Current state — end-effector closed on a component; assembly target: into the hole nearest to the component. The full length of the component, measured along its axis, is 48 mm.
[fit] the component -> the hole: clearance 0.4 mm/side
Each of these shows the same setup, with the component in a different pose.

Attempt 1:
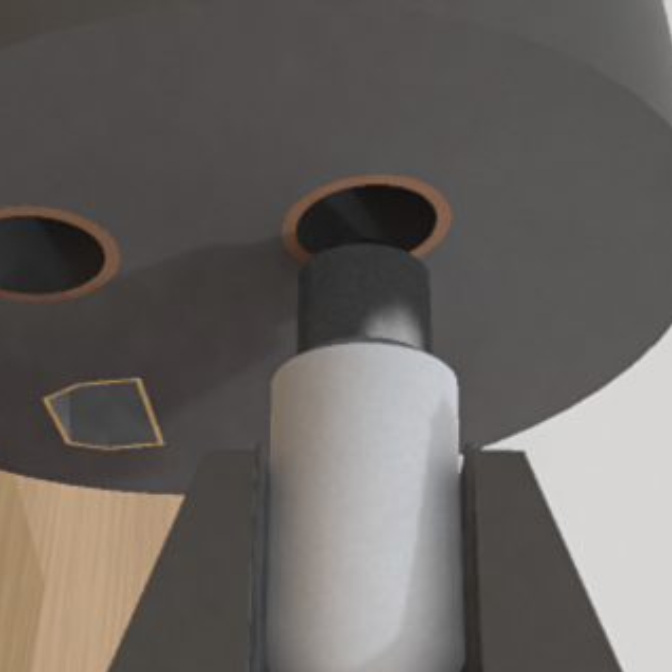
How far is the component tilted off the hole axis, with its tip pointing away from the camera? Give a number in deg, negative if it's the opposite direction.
0.8
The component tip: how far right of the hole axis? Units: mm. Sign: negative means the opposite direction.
-0.7
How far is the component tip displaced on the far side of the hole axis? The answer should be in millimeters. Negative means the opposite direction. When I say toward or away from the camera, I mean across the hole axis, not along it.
3.7
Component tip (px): (364, 263)
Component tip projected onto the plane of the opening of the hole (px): (362, 247)

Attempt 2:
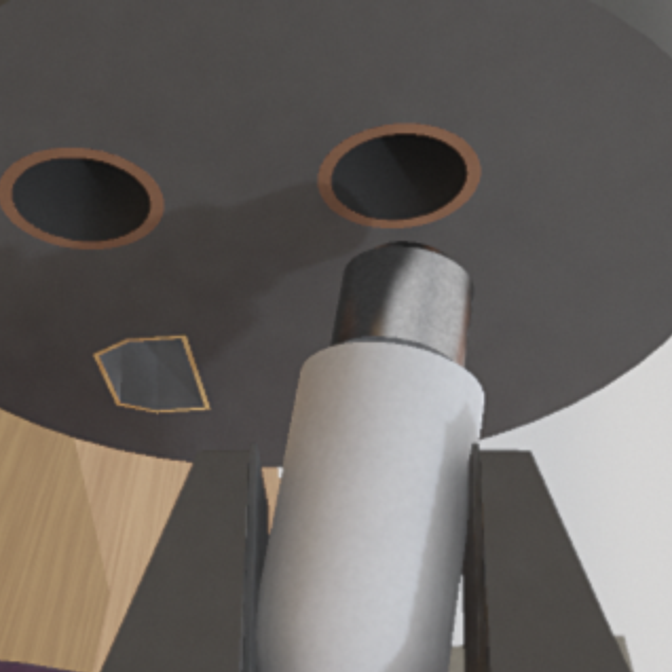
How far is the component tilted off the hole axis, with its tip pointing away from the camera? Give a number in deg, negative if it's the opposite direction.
-0.4
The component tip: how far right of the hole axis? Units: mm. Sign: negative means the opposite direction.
0.5
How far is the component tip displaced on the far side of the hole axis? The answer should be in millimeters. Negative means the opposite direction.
1.6
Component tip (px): (411, 268)
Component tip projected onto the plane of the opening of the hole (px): (404, 188)

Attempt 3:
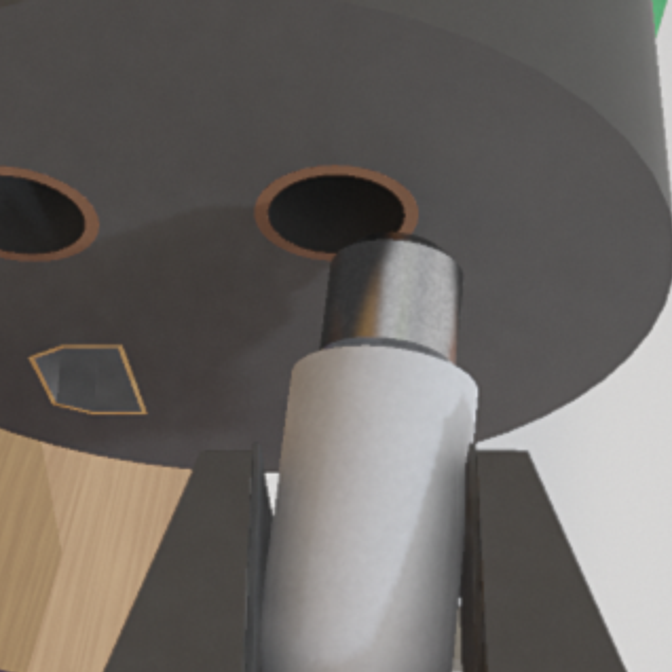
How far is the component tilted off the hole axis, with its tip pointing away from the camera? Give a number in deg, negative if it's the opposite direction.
-4.6
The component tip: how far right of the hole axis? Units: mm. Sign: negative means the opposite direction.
6.3
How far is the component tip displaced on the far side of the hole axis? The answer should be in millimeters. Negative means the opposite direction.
-1.8
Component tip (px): (398, 255)
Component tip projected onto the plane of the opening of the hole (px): (398, 205)

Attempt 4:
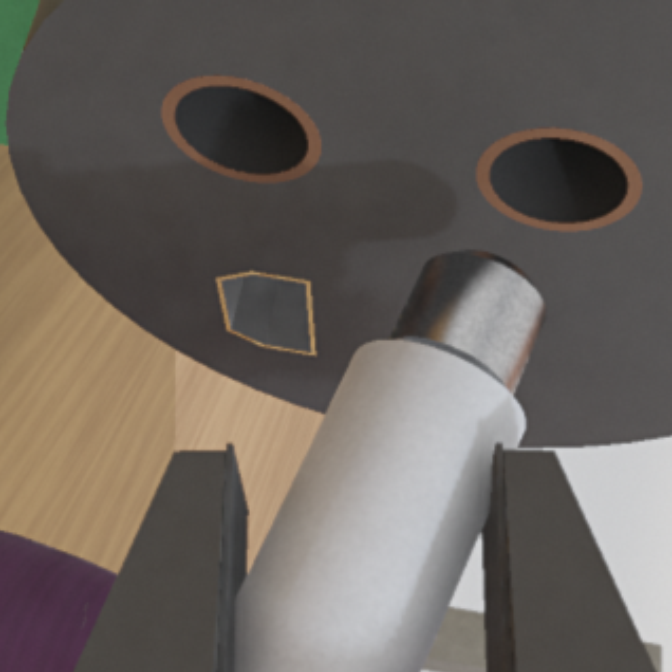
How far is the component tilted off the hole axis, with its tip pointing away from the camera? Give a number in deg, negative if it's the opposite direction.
0.0
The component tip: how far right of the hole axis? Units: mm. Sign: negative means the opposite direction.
-5.0
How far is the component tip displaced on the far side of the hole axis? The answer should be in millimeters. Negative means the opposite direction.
2.0
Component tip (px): (490, 279)
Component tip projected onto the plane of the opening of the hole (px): (507, 186)

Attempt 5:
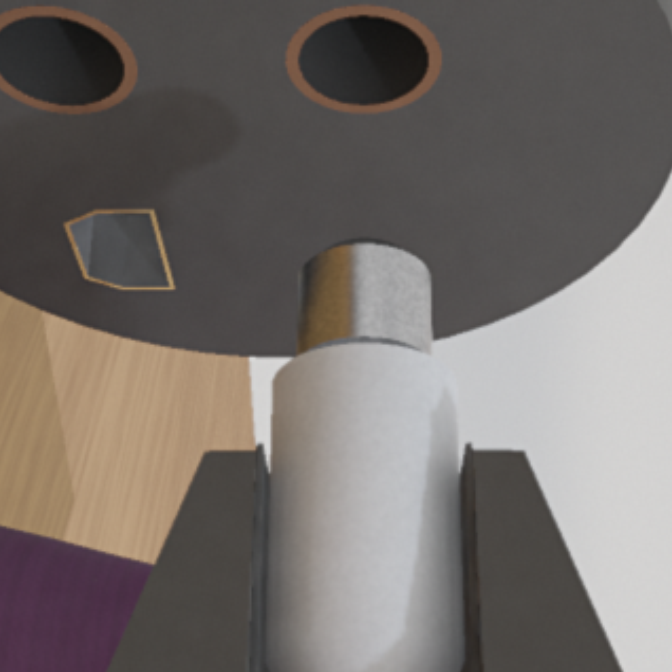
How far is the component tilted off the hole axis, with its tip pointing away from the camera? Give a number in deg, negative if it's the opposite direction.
0.0
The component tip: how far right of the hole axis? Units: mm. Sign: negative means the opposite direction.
0.0
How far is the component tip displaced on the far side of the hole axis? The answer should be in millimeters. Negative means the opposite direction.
0.0
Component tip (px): (364, 263)
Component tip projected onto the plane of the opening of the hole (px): (363, 62)
